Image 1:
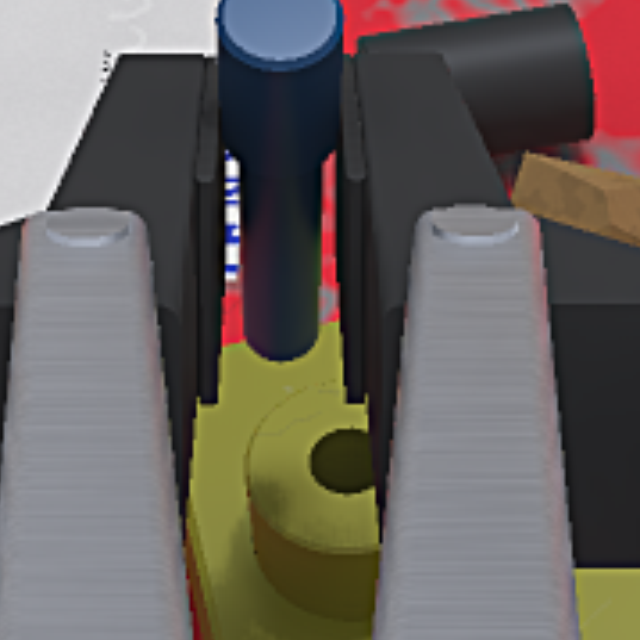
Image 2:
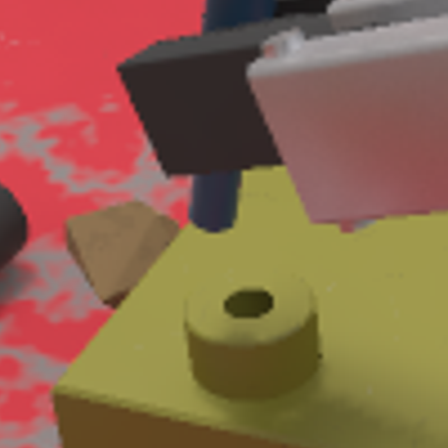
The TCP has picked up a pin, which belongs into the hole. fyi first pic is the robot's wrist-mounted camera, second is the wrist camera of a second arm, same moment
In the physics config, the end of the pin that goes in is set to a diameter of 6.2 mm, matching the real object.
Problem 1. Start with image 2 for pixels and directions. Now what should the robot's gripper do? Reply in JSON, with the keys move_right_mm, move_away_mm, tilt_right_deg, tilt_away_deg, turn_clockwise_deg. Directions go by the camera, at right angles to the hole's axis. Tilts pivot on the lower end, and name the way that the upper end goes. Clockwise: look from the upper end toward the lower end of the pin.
{"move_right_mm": 3.5, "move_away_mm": 3.1, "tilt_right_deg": -11, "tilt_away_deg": 5, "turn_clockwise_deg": 0}

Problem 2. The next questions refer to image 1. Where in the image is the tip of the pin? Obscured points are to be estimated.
(281, 331)

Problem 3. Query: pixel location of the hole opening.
(348, 460)

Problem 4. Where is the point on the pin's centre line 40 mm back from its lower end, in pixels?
(279, 40)

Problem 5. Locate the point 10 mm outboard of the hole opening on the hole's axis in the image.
(342, 386)

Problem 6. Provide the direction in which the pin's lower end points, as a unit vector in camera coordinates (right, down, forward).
[0.01, 0.63, 0.78]

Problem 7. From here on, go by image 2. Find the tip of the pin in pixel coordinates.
(211, 221)

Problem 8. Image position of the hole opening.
(249, 303)

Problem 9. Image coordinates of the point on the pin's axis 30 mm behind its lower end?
(235, 37)

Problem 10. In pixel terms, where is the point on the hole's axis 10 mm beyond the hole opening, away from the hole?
(241, 245)

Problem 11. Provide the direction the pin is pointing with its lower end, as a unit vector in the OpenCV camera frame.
[-0.25, 0.72, 0.64]

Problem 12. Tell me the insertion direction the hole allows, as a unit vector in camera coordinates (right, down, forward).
[-0.04, 0.77, 0.63]

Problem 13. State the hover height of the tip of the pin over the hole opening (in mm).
16.7 mm

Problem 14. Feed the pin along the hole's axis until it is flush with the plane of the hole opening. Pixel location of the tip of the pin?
(225, 320)

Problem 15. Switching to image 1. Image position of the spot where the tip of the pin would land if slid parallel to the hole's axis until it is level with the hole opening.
(294, 458)

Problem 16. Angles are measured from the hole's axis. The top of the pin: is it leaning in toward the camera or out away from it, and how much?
In toward the camera, 12 degrees

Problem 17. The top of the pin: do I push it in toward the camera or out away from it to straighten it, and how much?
Out away from the camera, 12 degrees
